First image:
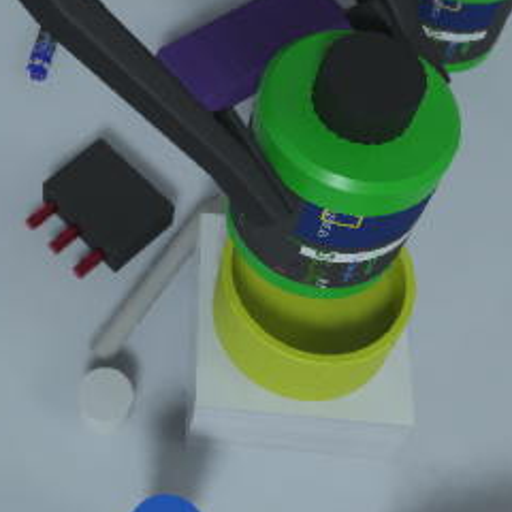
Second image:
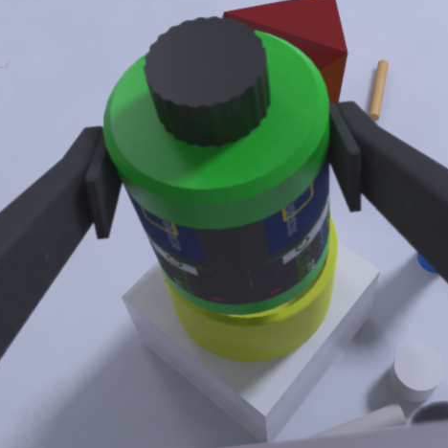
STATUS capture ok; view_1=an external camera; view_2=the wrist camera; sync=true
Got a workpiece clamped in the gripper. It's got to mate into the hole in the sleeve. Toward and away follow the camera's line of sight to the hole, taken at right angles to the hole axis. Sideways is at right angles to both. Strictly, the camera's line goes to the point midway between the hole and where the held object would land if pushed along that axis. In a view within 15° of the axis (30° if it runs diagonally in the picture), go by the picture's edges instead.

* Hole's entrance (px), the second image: (248,241)
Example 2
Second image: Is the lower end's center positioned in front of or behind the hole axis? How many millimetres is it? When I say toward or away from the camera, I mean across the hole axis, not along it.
In front, 8 mm
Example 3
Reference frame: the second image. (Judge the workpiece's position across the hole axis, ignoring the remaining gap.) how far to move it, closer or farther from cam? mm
farther, 8 mm
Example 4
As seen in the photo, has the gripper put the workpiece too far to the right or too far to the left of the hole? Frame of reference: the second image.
It has put it too far to the left.
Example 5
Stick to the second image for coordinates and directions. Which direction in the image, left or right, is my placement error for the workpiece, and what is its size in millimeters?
Left, 1 mm
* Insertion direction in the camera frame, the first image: [0.03, 0.59, 0.81]
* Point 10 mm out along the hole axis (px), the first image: (324,255)
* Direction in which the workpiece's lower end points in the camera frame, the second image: [0.08, 0.57, 0.82]
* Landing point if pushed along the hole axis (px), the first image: (300,249)
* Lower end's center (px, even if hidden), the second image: (243,237)
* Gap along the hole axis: 16 mm
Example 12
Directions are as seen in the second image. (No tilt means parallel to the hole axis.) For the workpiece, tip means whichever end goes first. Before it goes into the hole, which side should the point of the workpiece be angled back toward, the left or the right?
It should be angled back toward the left.
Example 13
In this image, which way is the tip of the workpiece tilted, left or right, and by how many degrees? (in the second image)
Right, 3 degrees
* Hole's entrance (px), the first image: (318,271)
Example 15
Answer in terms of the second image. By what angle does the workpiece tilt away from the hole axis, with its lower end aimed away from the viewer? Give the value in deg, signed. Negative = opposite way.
0
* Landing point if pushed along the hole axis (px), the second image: (246,264)
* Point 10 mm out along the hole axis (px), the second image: (246,224)
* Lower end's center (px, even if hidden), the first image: (310,222)
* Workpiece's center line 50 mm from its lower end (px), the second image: (217,119)
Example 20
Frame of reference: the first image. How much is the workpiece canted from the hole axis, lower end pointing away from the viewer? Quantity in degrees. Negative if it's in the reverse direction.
-3
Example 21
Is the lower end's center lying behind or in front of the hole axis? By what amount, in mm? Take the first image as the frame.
Behind, 4 mm
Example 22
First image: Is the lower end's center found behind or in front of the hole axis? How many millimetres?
Behind, 4 mm
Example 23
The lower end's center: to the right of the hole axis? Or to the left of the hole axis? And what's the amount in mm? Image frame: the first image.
Left, 6 mm
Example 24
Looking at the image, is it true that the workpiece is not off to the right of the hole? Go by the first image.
Yes
